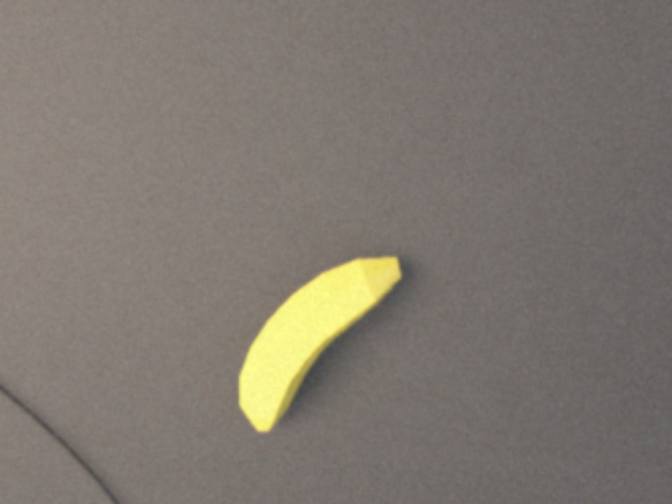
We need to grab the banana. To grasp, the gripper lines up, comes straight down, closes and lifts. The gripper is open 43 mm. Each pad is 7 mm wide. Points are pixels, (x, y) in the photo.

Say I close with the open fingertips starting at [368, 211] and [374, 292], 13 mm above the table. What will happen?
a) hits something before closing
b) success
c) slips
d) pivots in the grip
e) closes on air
a
